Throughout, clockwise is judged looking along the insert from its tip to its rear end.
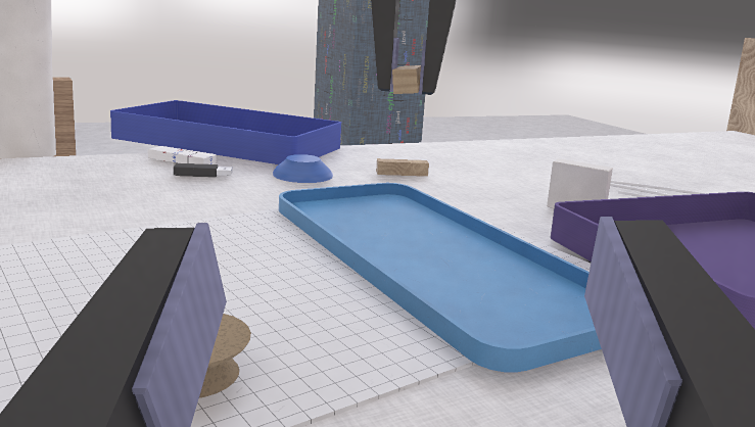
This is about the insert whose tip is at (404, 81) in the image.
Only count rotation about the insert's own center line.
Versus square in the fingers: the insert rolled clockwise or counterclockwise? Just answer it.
Counterclockwise
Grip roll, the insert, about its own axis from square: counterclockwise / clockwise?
Counterclockwise
